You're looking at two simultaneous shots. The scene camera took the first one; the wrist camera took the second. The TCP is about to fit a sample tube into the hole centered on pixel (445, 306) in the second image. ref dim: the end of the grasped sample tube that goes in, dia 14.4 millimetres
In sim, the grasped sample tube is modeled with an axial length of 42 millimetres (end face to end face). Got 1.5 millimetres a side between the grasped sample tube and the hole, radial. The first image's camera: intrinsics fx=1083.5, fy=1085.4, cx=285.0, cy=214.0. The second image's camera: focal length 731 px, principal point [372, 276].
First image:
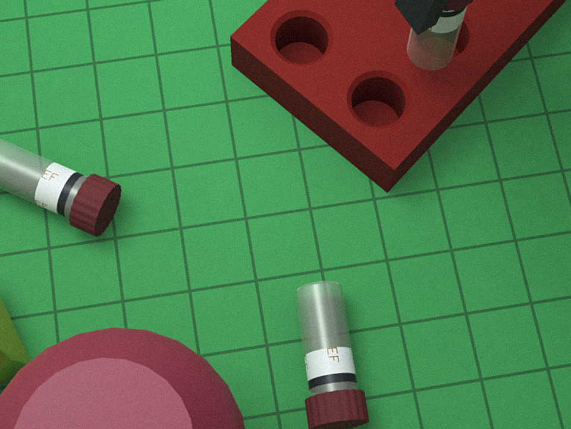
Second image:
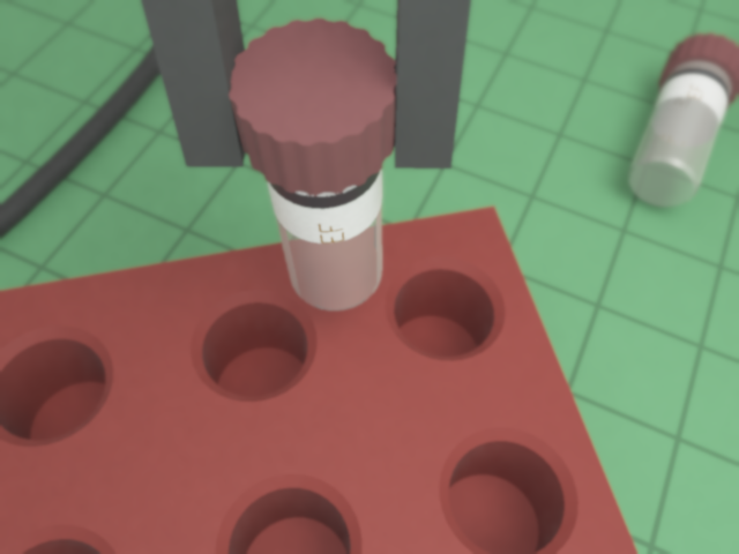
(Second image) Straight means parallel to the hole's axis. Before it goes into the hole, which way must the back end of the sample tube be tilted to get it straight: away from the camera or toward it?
The back end must be tilted 4° away from the camera.
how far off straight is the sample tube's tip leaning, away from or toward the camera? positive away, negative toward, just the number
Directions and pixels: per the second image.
+4°
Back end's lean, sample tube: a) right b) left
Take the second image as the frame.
b
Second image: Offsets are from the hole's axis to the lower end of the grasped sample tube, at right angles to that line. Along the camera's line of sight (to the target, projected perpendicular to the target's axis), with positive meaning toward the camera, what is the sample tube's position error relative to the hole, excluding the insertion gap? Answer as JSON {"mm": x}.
{"mm": 3}
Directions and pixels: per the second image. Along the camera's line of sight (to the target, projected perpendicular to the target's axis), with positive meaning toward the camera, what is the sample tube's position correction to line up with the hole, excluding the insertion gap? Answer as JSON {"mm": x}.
{"mm": -3}
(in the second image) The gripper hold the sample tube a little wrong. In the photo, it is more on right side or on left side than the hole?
Left side
